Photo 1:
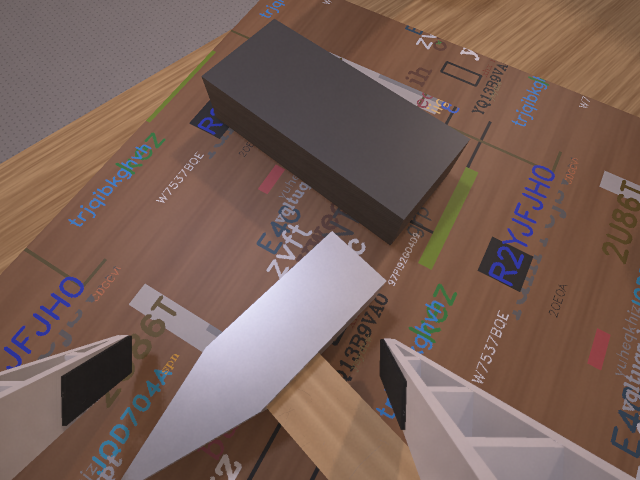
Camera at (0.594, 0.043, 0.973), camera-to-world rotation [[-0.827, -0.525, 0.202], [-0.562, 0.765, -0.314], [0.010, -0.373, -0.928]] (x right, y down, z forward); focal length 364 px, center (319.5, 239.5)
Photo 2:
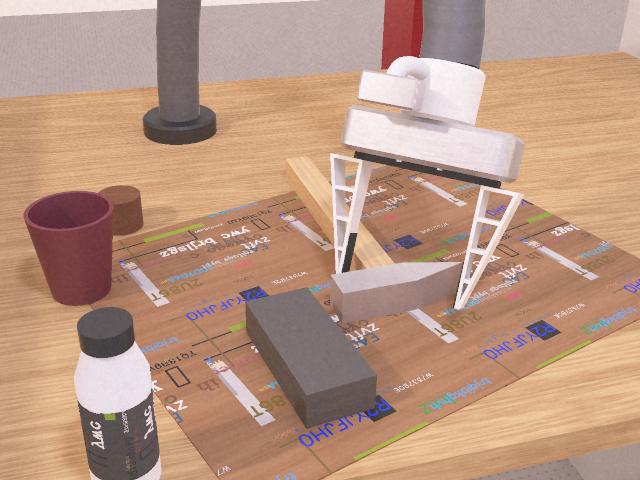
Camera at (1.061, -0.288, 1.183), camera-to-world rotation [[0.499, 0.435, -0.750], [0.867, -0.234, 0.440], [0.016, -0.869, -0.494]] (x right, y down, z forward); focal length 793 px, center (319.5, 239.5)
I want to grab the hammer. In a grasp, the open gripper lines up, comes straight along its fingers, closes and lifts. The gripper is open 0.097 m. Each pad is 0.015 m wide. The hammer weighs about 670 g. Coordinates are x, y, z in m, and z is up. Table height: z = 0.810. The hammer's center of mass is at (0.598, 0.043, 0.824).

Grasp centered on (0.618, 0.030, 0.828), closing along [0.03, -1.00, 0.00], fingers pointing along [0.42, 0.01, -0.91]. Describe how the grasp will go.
A finger hits the hammer on the way in.
